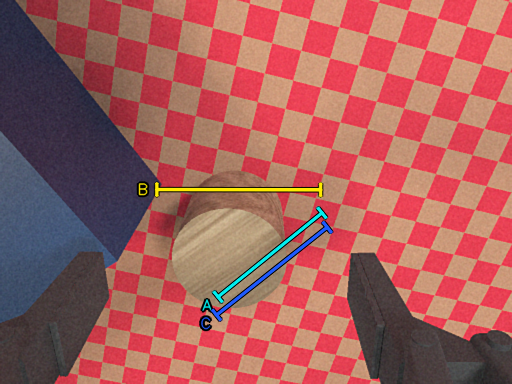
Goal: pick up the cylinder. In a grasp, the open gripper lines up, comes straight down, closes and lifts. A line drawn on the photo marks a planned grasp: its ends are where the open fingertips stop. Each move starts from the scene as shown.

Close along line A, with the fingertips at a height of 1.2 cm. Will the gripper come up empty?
Yes

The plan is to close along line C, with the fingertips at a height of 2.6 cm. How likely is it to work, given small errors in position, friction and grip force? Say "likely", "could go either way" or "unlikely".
unlikely
